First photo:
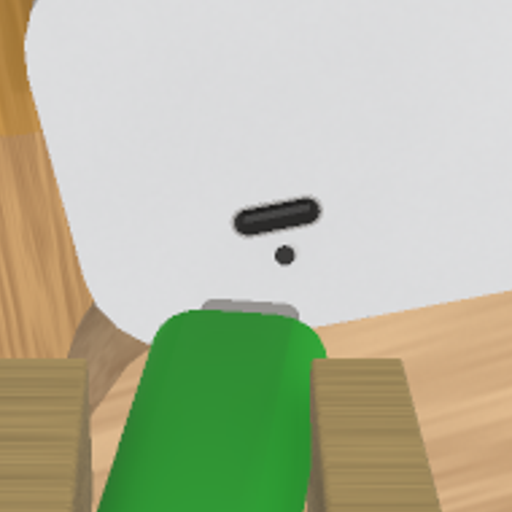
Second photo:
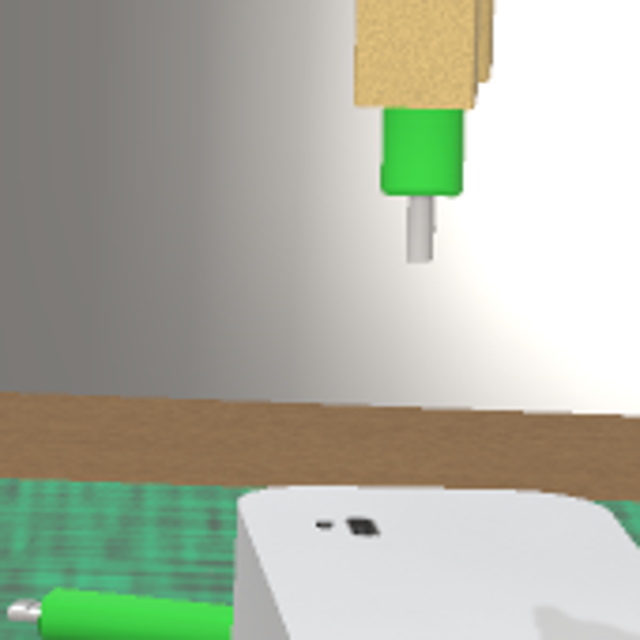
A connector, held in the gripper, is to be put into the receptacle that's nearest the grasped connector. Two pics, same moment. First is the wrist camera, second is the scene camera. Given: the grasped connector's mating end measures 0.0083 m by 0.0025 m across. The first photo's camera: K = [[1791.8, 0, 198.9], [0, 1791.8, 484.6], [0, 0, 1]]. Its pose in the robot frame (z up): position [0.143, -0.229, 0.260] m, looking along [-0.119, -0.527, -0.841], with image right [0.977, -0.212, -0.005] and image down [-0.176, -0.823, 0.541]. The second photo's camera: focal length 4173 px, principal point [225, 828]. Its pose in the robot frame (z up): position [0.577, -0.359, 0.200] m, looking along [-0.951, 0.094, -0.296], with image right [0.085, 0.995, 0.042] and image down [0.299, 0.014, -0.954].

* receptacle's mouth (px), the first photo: [276, 216]
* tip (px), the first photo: [250, 312]
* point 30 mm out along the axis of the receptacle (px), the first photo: [287, 364]
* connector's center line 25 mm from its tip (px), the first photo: [209, 479]
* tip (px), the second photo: [419, 261]
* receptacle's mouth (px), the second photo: [362, 527]
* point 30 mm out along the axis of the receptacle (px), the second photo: [377, 254]
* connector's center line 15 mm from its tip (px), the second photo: [424, 120]
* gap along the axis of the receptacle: 29 mm
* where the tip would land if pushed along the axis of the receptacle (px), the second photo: [404, 523]
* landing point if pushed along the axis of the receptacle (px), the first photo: [244, 175]

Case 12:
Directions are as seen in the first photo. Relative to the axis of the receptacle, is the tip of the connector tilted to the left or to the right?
right

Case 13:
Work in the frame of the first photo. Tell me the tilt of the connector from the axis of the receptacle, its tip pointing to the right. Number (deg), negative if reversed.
8

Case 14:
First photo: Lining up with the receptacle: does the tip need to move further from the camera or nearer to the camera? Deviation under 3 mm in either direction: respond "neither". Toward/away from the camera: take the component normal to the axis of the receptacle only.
further

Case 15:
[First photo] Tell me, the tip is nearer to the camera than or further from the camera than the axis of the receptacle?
nearer

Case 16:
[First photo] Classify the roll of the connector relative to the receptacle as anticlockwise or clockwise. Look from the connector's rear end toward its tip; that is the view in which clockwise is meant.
clockwise

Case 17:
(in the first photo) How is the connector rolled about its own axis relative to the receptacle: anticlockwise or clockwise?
clockwise

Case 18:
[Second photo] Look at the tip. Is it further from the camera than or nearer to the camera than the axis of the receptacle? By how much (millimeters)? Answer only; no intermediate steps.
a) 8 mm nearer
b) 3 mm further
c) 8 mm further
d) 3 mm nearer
b

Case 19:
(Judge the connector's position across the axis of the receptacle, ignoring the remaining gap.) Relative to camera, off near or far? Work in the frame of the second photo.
Far

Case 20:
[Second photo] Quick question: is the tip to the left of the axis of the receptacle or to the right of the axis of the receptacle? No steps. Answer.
right

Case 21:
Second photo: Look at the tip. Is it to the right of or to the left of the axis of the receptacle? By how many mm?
right, 5 mm
